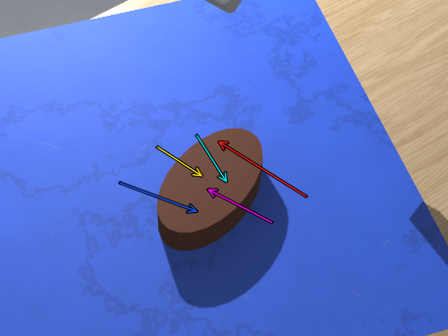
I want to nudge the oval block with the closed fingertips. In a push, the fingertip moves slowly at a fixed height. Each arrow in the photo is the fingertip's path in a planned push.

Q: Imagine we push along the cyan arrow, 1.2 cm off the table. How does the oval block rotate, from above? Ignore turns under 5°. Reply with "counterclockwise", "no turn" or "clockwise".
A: clockwise
